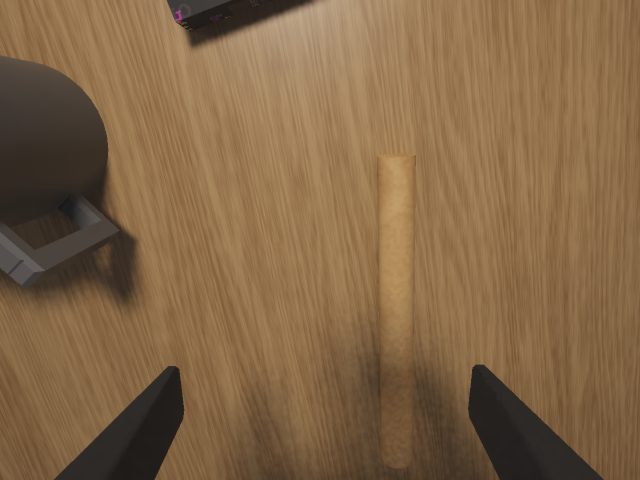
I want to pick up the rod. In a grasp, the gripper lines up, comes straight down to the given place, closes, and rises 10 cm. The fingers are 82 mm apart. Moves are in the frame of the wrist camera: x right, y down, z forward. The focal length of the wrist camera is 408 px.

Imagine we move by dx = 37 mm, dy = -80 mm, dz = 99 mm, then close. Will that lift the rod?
Yes

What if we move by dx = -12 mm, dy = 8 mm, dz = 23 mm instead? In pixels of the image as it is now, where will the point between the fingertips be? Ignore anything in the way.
(290, 388)

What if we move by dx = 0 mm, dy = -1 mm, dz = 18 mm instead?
(324, 365)

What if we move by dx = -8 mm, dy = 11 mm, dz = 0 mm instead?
(296, 427)

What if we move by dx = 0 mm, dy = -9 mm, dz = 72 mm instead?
(323, 311)

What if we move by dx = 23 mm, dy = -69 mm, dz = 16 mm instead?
(395, 158)

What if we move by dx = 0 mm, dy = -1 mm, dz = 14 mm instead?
(324, 371)

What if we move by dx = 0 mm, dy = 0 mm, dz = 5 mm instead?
(325, 382)
